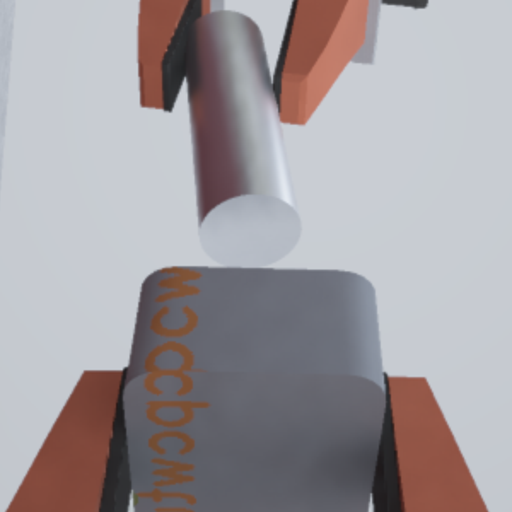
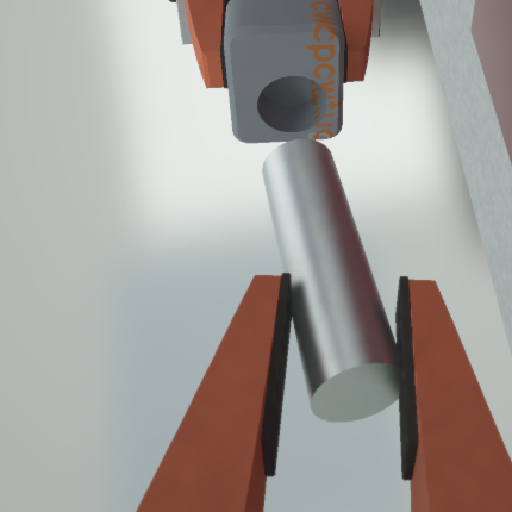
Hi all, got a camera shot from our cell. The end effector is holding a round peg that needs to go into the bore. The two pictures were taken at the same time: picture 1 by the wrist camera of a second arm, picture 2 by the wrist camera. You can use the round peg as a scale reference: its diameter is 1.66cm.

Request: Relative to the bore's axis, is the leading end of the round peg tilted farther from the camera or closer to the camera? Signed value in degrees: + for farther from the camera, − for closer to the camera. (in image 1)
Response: 0
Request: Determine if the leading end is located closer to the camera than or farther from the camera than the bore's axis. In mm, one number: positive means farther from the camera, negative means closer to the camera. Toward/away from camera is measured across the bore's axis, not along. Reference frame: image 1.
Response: -2.6
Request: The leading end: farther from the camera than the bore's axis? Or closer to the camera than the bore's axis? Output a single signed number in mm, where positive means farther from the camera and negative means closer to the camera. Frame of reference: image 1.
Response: -2.6
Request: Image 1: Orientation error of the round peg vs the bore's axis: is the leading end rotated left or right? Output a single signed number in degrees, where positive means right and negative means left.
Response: 8
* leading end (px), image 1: (250, 232)
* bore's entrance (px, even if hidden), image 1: (245, 379)
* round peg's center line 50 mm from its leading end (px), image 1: (225, 60)
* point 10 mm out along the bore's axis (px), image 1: (247, 323)
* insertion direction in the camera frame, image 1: [0.02, 0.59, -0.81]
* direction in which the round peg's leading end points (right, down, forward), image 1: [0.15, 0.59, -0.79]
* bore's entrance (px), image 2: (293, 105)
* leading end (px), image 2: (298, 166)
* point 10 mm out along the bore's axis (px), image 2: (294, 129)
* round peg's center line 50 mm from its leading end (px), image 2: (351, 361)
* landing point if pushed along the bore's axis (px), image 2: (293, 97)
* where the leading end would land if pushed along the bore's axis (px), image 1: (244, 367)
